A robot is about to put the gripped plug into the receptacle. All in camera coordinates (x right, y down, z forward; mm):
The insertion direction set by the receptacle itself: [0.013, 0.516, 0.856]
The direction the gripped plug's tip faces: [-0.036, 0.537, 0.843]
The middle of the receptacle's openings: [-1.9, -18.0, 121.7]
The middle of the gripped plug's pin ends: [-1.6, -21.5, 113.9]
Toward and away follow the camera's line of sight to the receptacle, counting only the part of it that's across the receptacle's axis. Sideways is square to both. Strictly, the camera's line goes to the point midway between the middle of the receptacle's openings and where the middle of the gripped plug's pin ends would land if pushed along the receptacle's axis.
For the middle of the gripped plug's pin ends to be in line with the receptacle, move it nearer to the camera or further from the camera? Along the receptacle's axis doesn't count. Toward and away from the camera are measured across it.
Further
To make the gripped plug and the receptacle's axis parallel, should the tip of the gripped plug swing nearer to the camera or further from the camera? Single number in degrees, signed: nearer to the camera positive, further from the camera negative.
-1.3
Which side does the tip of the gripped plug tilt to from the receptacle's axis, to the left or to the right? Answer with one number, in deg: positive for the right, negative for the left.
-2.9
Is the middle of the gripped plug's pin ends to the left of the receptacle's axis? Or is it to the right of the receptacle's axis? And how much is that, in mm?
Right, 0.4 mm
